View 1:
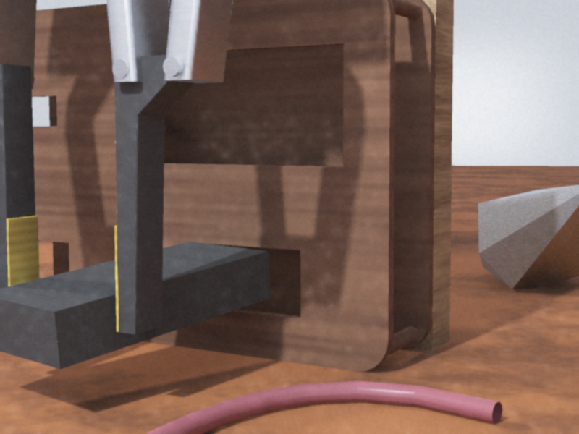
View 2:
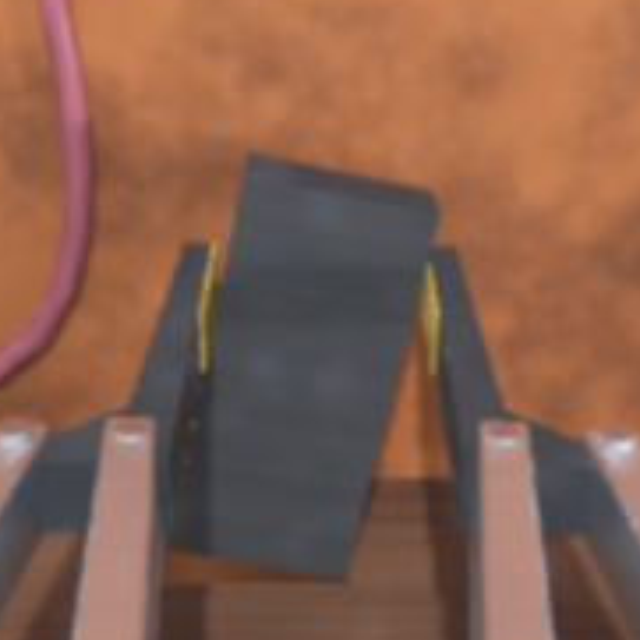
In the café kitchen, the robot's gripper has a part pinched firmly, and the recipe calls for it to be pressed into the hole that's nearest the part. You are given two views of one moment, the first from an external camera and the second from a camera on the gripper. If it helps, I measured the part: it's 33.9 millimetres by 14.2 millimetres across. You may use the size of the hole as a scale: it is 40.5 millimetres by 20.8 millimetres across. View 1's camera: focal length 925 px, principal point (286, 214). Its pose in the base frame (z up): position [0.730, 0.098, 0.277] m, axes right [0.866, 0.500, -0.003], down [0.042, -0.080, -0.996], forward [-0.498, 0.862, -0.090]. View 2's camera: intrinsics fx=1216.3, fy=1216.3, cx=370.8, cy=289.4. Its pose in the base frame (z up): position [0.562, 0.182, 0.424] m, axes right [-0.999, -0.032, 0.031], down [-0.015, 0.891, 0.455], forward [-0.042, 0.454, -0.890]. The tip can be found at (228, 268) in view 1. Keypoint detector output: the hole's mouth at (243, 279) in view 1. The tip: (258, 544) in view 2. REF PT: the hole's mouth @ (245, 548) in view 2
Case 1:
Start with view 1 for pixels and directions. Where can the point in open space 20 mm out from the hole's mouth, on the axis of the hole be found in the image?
(206, 288)
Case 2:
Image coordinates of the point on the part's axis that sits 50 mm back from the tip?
(97, 306)
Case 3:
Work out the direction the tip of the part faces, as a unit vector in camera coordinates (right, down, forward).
[0.66, -0.16, 0.73]
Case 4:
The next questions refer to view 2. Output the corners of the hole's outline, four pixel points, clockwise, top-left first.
(149, 515), (347, 516), (348, 584), (135, 583)
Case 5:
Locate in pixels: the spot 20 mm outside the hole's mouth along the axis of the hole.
(244, 465)
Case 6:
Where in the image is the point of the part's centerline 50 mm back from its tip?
(312, 312)
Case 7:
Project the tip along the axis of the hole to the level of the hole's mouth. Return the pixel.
(258, 560)
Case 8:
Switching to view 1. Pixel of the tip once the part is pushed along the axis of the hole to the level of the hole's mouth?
(236, 266)
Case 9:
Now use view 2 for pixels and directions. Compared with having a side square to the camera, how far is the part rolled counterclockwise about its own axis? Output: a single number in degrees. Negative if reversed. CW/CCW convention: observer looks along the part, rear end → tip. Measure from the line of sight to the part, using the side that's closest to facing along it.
5
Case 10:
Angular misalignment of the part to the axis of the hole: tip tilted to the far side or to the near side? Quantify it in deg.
Near side, 5°
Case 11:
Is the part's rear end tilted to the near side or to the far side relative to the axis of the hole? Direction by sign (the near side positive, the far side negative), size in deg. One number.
-5
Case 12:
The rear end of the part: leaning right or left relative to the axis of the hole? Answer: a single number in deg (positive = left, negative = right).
-12
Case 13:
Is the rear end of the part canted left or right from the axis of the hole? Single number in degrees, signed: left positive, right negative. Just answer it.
-12
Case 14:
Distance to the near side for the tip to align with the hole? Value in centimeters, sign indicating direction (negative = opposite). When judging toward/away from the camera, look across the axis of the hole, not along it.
-0.39
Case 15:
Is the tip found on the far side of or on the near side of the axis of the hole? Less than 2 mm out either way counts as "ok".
Near side
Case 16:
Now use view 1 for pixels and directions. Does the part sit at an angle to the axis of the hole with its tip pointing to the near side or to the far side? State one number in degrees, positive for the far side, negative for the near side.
-13
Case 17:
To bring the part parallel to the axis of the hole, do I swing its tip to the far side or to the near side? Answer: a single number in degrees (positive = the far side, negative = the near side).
13
